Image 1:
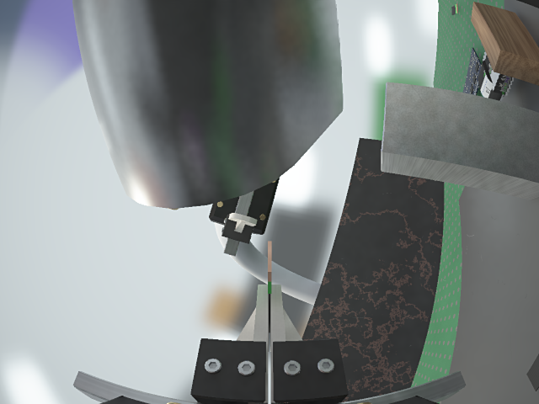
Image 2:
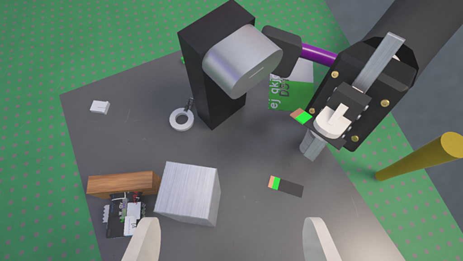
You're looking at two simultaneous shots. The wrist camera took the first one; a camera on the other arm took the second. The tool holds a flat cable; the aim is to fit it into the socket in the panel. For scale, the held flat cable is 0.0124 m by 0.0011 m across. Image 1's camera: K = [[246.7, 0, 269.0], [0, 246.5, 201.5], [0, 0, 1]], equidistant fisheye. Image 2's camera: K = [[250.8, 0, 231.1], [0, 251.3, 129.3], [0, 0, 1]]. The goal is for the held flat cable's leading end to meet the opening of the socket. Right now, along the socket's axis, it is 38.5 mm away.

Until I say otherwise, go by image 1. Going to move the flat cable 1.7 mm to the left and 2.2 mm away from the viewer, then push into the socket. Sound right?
No. That move goes the wrong way. Swing the flat cable's back end 7.3 deg to the right, pivoting on its tip. Roll it 27.2 deg anticlockwise, as seen from its back end. Move the flat cable 1.7 mm to the left and 2.2 mm toward the viewer. Then guide it straight in.
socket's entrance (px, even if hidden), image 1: x=238, y=124
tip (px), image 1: x=269, y=255
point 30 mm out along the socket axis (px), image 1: x=260, y=240
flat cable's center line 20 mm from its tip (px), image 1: x=269, y=296
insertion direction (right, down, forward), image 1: [-0.12, -0.83, -0.55]
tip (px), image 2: x=294, y=111
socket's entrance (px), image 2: x=256, y=71
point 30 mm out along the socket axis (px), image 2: x=288, y=100
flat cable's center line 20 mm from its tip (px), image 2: x=321, y=130
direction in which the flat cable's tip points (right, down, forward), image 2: [-0.71, -0.60, 0.36]
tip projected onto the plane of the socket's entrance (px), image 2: x=253, y=74
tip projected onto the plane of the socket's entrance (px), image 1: x=246, y=120
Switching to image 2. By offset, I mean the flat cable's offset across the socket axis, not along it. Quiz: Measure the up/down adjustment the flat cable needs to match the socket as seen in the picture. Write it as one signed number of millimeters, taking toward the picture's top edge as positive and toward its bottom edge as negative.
+2.5 mm
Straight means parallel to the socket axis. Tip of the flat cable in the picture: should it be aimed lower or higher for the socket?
higher
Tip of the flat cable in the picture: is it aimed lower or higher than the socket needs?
lower
